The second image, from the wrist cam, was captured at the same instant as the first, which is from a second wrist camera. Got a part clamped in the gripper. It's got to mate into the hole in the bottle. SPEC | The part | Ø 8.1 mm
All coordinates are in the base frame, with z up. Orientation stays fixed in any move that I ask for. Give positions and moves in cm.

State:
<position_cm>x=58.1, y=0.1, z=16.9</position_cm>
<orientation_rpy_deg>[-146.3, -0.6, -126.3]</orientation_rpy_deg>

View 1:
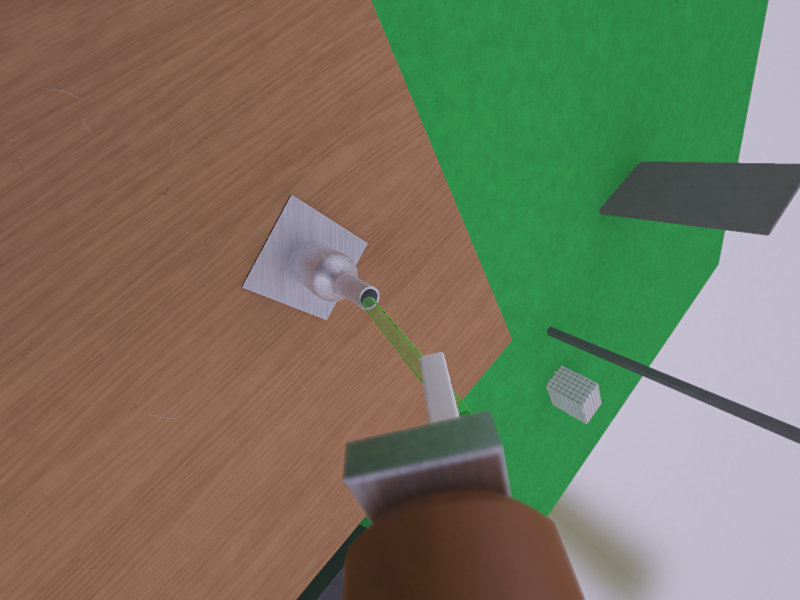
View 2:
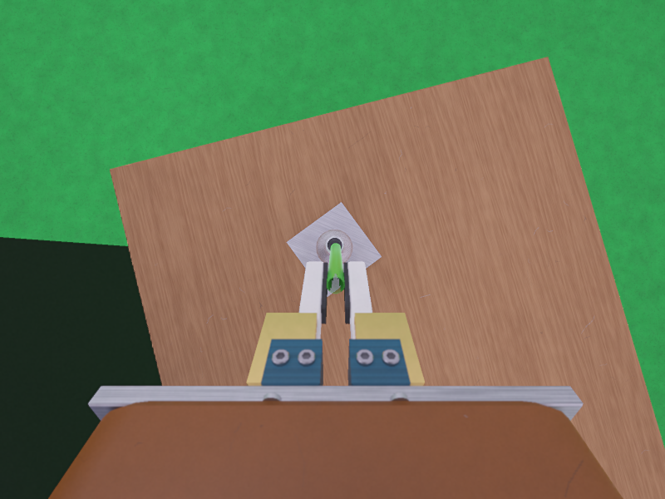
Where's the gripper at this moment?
x=58.1, y=0.1, z=16.9
